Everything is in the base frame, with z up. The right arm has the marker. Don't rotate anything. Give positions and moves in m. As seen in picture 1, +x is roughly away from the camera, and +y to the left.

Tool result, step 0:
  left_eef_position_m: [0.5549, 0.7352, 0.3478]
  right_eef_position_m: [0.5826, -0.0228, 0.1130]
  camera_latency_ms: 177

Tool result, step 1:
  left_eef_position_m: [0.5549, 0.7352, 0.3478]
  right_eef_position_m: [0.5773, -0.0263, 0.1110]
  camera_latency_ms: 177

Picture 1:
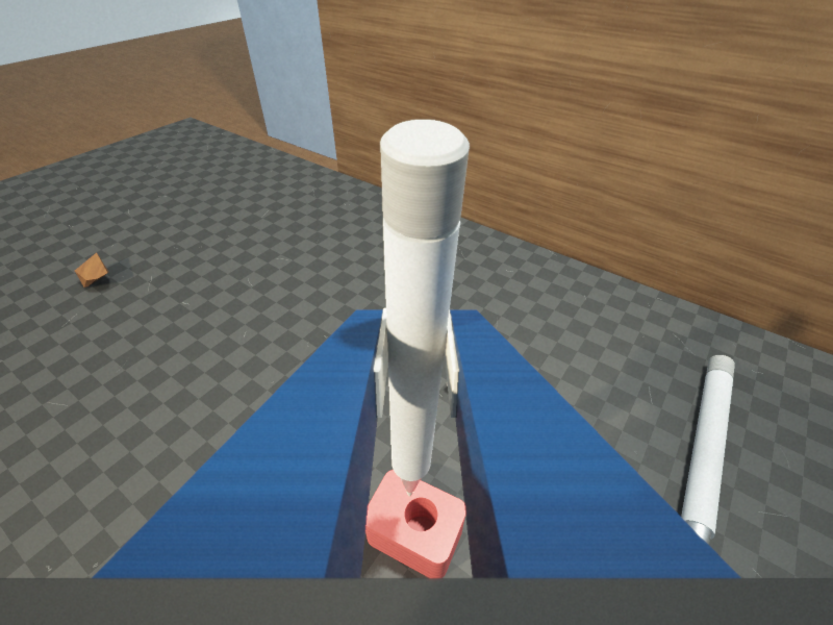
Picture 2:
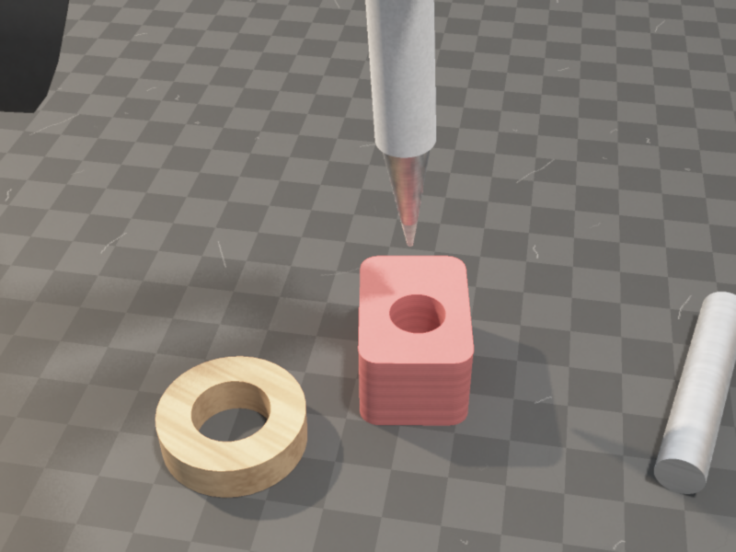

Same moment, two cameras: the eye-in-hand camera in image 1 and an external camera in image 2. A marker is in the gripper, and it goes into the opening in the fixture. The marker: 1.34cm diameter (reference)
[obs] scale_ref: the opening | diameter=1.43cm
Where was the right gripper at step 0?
[0.5826, -0.0228, 0.1130]
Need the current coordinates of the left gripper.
[0.5549, 0.7352, 0.3478]
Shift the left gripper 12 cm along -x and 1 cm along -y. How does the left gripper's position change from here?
[-0.1200, -0.0100, 0.0000]
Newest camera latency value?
177 ms
